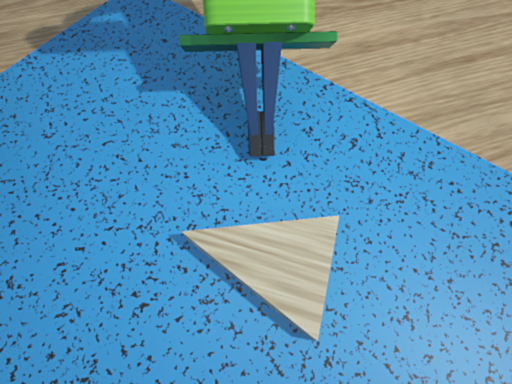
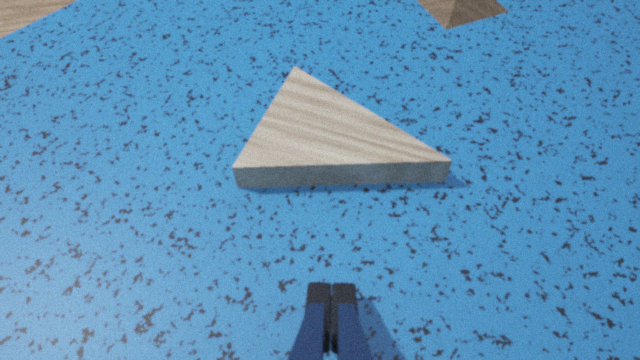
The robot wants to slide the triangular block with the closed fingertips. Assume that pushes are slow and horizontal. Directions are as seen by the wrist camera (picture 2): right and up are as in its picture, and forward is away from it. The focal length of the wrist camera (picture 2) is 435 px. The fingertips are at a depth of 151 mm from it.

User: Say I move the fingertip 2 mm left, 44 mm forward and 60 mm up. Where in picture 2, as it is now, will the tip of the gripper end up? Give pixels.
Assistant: [324, 132]

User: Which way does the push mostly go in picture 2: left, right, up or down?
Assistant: up

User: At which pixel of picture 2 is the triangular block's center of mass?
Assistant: [324, 138]

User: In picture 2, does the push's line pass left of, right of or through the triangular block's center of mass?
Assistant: Through it

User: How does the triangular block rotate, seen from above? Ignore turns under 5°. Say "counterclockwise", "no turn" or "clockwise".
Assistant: no turn

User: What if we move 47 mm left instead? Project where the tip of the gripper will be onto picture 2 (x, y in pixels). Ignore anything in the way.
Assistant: [195, 291]
